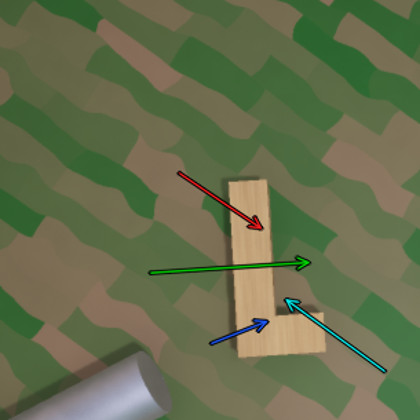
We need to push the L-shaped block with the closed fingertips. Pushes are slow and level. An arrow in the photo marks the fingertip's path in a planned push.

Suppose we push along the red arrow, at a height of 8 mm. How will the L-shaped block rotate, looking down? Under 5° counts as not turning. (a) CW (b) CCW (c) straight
a

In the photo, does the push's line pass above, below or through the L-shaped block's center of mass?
Above it

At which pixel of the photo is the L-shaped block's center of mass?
(264, 282)
